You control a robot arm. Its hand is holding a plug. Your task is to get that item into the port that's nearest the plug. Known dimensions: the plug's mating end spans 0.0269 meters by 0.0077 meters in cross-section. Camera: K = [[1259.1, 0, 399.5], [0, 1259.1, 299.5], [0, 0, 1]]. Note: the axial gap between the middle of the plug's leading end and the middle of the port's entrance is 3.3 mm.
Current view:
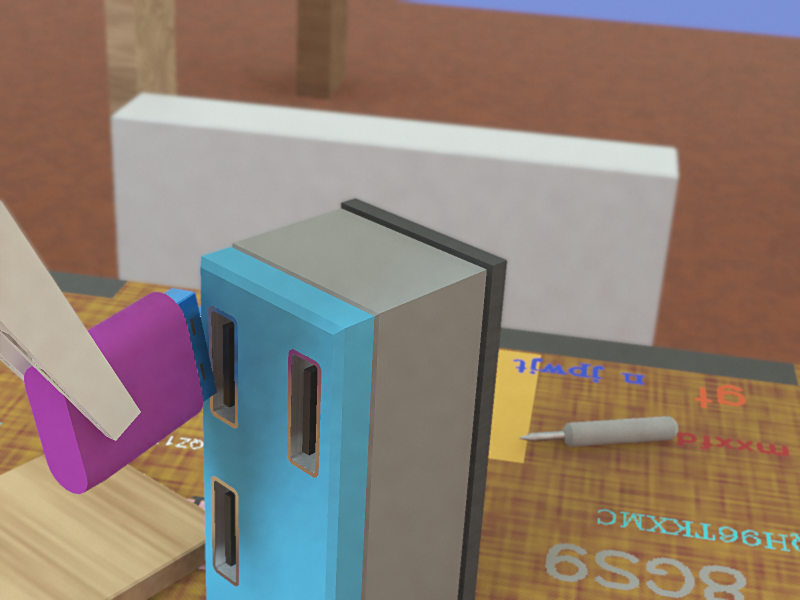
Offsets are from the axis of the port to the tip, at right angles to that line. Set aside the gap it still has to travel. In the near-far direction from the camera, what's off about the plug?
It's too far from the camera.

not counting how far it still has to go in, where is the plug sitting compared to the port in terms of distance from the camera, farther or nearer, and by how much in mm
farther, 1.9 mm

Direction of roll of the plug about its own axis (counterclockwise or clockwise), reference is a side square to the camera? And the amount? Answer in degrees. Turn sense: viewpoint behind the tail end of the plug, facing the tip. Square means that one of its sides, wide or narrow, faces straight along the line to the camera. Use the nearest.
32° clockwise

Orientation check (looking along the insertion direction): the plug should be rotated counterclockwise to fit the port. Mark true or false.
False

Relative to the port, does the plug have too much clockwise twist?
No.

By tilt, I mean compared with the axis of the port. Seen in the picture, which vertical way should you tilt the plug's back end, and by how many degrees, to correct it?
Up, 10°

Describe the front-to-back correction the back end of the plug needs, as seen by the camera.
Leaning away from the camera

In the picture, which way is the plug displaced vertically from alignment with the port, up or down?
Up

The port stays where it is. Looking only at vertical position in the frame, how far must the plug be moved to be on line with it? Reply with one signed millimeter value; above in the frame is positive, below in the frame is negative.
-8.5 mm
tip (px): (195, 340)
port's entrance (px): (223, 367)
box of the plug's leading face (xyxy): [172, 287, 217, 392]
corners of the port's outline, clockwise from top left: (211, 309), (234, 322), (235, 424), (213, 411)
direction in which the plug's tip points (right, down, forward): [0.56, -0.42, 0.72]
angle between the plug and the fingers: 67°
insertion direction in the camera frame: [0.69, -0.28, 0.66]
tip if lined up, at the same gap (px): (212, 372)
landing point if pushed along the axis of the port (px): (206, 336)
